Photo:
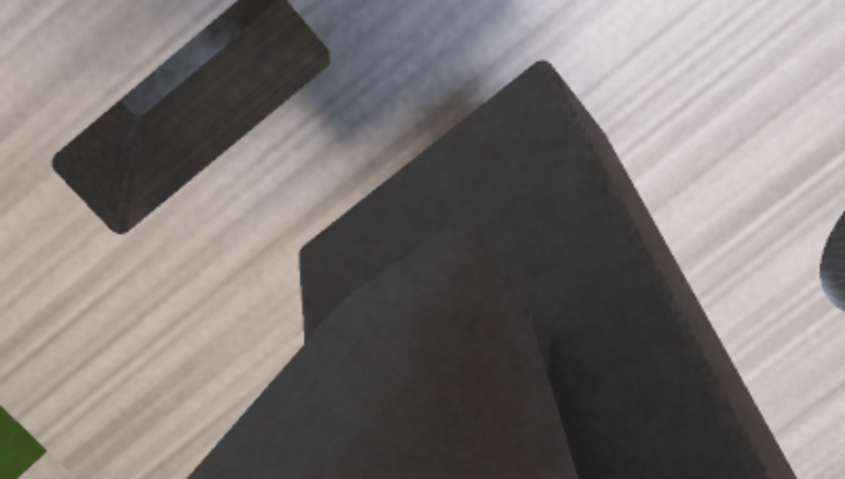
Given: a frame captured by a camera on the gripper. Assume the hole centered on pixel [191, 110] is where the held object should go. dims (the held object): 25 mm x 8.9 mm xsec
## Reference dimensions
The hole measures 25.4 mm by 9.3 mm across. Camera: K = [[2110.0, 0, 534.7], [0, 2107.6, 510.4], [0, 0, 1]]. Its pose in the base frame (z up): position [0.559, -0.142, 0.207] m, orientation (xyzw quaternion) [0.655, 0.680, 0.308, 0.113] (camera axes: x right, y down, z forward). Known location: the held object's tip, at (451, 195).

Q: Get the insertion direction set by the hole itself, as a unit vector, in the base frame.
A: [0.15, 0.14, -0.98]
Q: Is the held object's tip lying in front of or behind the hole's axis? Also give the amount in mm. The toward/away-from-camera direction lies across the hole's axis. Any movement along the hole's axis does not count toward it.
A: behind, 2.5 mm
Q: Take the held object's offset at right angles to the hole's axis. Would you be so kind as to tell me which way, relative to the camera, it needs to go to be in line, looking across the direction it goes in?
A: Toward the camera
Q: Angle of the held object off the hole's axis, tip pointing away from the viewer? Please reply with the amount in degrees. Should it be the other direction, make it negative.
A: 0
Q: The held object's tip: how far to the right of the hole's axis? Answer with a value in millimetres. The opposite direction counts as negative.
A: 20.5
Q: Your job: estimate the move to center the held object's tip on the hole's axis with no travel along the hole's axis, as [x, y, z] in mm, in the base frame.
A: [0.9, -20.5, -2.8]
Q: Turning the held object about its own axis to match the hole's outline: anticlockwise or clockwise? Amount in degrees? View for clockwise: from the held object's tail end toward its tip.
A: anticlockwise, 1 degree
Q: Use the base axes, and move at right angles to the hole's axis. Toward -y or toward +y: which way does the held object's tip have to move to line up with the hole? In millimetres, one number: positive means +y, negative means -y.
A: -20.5
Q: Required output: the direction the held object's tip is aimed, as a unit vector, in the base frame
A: [0.15, 0.14, -0.98]
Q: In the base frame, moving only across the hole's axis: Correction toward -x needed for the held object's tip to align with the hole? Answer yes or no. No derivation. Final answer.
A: no
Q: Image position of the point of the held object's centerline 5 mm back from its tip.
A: (457, 215)
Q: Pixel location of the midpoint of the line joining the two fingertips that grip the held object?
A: (535, 425)
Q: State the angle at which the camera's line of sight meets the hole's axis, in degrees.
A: 15 degrees
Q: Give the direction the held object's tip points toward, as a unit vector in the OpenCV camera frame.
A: [-0.12, -0.43, 0.89]
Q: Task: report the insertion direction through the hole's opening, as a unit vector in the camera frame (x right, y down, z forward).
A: [-0.13, -0.44, 0.89]
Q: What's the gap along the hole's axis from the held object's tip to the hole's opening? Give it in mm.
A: 23.5 mm
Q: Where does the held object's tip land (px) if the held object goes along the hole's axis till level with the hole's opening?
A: (427, 115)
